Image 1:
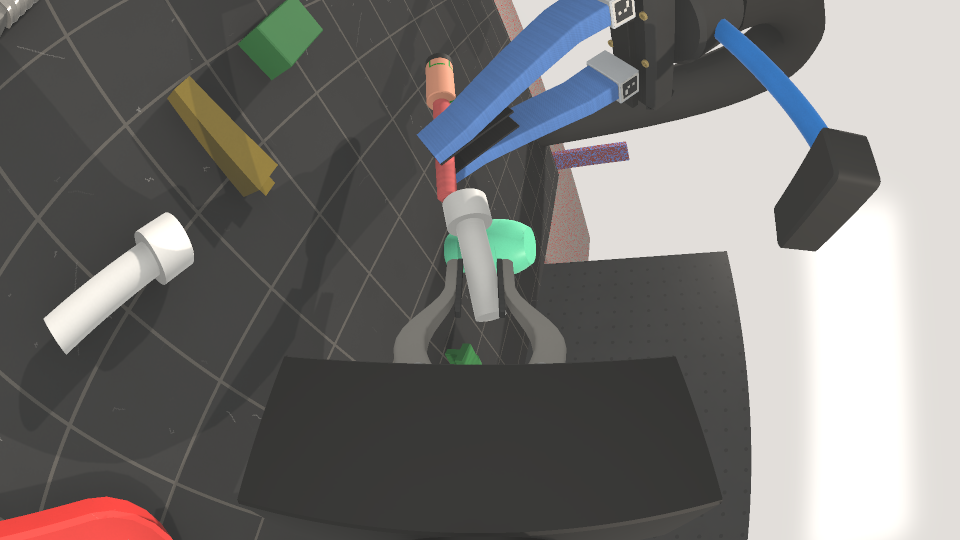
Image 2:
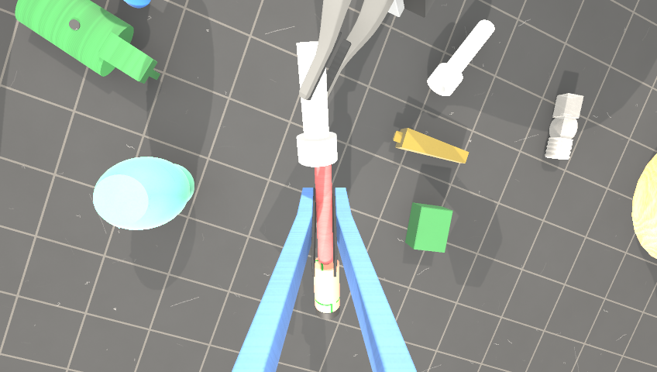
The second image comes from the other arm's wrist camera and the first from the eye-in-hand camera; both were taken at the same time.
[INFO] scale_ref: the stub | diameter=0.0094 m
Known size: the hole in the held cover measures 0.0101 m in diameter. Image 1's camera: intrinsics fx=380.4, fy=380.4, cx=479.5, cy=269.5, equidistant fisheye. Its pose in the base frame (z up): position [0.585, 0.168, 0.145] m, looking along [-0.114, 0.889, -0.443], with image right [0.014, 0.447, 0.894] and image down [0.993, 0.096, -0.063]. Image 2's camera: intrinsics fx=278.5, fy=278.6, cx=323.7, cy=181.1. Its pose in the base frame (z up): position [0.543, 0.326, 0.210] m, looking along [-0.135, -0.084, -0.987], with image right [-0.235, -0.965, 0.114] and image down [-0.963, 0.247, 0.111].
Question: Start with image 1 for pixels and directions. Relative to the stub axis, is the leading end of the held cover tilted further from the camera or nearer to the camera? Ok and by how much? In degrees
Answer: further, 1.0°

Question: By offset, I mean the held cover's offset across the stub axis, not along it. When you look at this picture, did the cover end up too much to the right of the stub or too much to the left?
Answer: right

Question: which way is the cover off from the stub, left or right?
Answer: right

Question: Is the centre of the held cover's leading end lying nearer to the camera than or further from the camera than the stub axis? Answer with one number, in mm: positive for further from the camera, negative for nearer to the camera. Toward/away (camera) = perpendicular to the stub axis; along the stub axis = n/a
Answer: 0

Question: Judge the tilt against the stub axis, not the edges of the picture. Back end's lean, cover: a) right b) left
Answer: a

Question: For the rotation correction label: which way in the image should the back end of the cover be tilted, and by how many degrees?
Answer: Left, 6.2°

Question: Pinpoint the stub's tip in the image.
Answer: [447, 200]

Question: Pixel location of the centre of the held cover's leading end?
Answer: [464, 201]

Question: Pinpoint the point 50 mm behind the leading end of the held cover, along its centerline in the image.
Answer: [488, 304]

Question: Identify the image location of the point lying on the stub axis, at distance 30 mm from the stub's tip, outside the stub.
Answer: [452, 260]

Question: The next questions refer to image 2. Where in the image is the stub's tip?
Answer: [322, 159]

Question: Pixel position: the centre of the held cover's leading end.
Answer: [318, 160]

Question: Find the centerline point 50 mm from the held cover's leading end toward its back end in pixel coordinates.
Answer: [311, 55]

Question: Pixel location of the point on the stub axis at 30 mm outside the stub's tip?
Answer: [320, 102]

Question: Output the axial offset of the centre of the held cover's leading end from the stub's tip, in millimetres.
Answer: 1 mm

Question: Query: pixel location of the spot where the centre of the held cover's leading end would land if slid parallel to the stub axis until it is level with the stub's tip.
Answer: [318, 162]

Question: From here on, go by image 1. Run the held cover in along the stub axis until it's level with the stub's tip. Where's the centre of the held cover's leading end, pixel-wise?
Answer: [464, 198]

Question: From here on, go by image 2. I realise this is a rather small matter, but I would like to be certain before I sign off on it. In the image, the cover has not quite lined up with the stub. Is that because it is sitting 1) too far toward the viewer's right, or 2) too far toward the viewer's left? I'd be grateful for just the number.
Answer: 2

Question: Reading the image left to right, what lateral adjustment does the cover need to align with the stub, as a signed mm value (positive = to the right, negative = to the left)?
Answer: +2 mm
